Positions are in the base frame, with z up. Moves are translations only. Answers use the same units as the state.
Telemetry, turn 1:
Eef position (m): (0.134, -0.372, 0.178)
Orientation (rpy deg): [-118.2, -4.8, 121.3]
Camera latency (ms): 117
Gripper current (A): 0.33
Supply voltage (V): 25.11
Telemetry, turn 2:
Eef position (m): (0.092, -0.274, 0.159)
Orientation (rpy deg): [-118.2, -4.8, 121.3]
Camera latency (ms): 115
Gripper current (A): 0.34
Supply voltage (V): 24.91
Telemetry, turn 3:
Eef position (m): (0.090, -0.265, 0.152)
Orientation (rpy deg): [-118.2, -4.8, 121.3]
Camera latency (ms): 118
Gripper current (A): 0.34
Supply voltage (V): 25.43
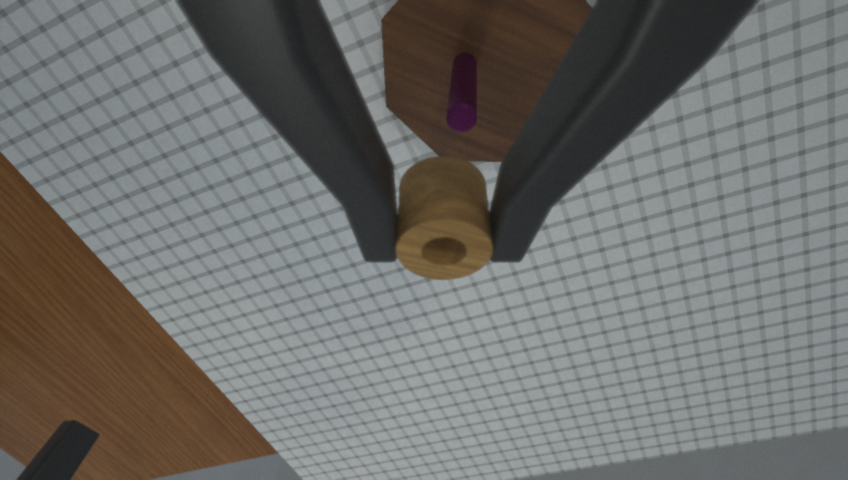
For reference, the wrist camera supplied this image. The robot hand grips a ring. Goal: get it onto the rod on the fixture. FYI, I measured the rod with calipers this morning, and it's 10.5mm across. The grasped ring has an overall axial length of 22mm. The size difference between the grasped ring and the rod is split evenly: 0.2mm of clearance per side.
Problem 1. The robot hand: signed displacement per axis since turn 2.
(-0.002, 0.009, -0.007)
